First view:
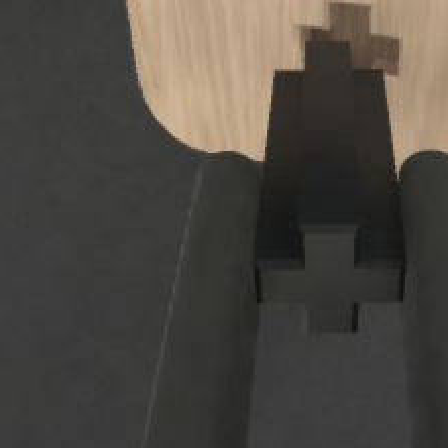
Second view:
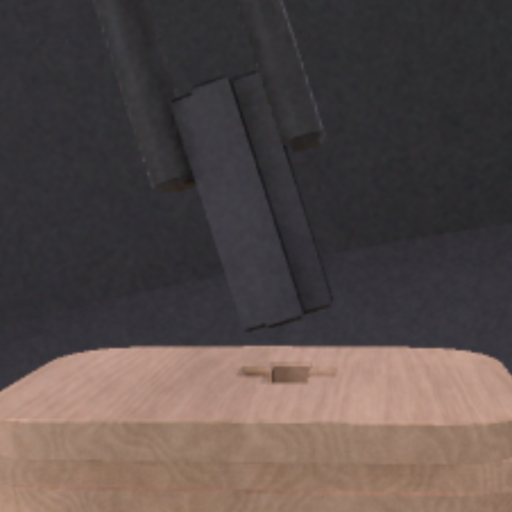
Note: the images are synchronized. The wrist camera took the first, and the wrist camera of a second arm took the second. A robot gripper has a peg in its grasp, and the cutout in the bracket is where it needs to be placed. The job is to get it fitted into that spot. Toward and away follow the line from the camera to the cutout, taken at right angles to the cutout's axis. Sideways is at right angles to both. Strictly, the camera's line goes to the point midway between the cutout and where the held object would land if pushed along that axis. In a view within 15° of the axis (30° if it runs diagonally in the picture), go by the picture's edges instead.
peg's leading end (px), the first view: (328, 86)
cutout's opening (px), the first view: (347, 52)
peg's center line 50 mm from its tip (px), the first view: (329, 265)
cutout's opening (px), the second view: (288, 371)
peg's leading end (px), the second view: (290, 317)
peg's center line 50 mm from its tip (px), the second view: (222, 103)
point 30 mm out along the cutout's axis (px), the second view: (286, 236)
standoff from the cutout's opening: 12 mm
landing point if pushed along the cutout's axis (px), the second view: (291, 370)
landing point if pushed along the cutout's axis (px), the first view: (345, 59)

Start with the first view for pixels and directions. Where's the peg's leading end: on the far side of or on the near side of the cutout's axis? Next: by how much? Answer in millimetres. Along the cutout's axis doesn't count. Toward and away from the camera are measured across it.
far side, 2 mm

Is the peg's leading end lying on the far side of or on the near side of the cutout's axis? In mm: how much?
far side, 2 mm

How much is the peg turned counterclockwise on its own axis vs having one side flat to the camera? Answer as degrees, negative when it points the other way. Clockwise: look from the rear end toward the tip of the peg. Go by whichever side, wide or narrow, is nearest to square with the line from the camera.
0

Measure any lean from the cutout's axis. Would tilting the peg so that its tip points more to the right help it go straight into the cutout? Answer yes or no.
yes

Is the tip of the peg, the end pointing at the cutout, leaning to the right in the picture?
No

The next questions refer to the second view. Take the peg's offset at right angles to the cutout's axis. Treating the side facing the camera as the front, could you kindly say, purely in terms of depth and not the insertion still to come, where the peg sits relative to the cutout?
Behind it

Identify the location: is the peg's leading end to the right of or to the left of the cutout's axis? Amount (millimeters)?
right, 1 mm
